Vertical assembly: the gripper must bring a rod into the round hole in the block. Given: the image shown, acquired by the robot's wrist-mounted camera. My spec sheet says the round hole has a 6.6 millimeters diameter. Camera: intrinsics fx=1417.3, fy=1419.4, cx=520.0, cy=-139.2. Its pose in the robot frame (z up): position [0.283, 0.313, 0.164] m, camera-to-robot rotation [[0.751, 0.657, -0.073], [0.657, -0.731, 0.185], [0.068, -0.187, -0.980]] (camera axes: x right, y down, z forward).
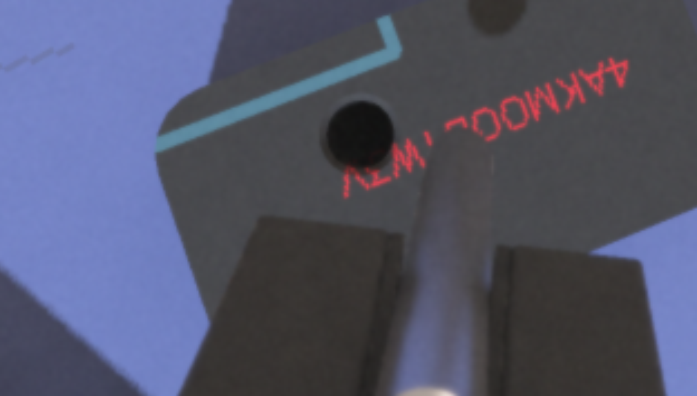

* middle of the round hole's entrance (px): (360,134)
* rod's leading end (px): (460,158)
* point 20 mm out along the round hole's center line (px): (349,134)
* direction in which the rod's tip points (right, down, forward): [-0.01, -0.04, 1.00]
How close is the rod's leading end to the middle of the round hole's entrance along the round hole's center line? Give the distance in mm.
Hard to tell when looking along the axis: roughly 5 to 20 mm. A look from the side would settle it.
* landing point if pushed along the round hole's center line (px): (457,156)
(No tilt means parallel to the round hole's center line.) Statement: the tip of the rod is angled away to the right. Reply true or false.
true
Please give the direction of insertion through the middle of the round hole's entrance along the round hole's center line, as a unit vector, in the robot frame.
[0.00, 0.00, -1.00]
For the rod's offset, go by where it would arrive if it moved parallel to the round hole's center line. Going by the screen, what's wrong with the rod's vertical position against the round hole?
It's low
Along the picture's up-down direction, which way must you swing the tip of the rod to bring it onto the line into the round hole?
Downward
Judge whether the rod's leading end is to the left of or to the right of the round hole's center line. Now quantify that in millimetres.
9.5 mm right
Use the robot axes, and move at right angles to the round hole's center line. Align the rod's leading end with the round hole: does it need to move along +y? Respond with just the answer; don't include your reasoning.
no
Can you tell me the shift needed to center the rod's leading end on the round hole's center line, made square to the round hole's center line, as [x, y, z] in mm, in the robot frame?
[-8.6, -4.7, 0.0]
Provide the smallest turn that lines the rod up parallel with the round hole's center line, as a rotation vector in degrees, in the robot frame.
[-12, -6, 0]
